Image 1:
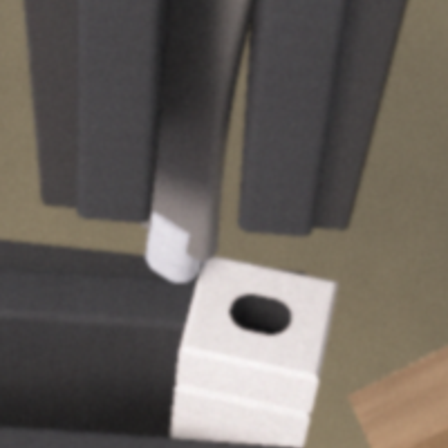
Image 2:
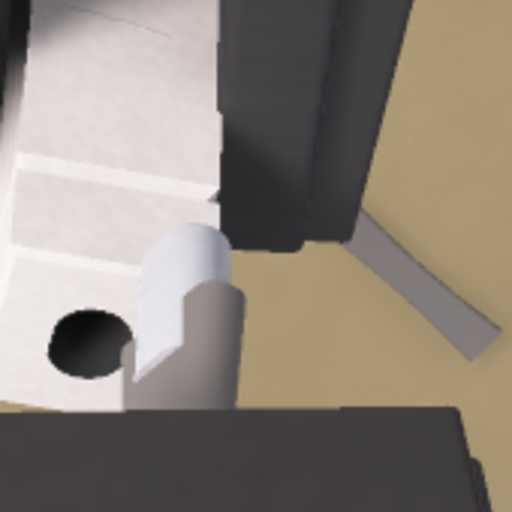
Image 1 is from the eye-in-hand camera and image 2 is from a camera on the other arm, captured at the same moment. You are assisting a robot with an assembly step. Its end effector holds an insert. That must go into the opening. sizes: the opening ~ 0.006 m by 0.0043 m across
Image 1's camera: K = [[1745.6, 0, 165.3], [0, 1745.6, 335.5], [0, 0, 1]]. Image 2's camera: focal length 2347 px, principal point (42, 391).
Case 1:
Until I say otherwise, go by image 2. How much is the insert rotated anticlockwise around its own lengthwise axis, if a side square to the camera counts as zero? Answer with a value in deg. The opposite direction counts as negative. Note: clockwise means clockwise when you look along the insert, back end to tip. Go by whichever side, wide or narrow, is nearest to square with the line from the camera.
-35

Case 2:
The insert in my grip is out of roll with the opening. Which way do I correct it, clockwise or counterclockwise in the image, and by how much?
Counterclockwise, by 23°.

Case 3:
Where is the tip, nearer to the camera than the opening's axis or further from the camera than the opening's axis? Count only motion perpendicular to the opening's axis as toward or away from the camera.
Nearer

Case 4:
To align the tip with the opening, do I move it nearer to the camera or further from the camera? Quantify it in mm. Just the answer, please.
8.3 mm further

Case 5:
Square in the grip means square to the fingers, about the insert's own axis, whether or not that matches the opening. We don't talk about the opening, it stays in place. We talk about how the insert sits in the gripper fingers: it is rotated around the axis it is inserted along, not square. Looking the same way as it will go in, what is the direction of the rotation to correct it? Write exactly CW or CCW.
CCW

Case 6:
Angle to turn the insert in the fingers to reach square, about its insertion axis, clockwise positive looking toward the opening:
-31°

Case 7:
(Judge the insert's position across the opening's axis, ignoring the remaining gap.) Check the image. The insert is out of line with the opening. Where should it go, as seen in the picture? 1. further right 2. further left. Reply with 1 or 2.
2
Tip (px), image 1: (172, 263)
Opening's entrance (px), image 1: (260, 314)
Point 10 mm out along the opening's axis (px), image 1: (271, 251)
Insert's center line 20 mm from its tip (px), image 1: (192, 128)
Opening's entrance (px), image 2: (89, 344)
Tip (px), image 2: (186, 253)
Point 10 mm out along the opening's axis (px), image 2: (80, 491)
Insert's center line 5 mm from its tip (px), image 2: (182, 328)
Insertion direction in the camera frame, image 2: [0.06, -0.78, 0.63]
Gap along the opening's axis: 0.6 mm
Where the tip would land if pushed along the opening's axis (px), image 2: (186, 244)
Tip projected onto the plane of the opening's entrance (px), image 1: (172, 266)
